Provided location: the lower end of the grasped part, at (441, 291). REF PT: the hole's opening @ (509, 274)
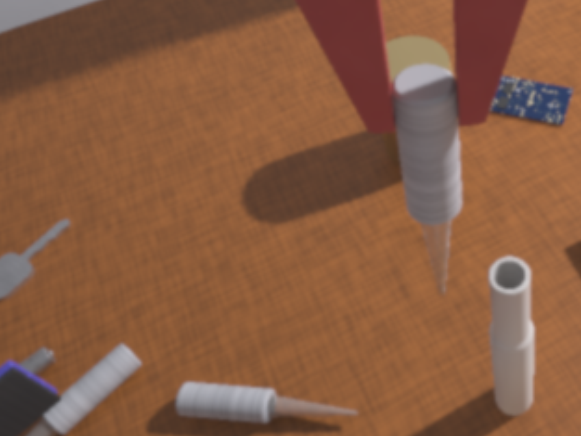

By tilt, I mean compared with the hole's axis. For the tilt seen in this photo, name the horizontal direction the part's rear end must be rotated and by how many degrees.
Left, 3°

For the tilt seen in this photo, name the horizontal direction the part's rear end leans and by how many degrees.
Right, 3°

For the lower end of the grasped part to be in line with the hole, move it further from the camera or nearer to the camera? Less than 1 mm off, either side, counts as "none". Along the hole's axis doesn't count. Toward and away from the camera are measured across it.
further

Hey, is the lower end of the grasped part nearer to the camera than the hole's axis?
yes

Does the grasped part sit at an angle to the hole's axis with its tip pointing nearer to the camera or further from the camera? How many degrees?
6° nearer

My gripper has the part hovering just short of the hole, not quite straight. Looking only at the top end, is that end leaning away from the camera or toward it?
Away from the camera.
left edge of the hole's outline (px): (493, 276)
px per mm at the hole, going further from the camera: 2.5
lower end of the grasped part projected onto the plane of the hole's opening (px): (448, 324)
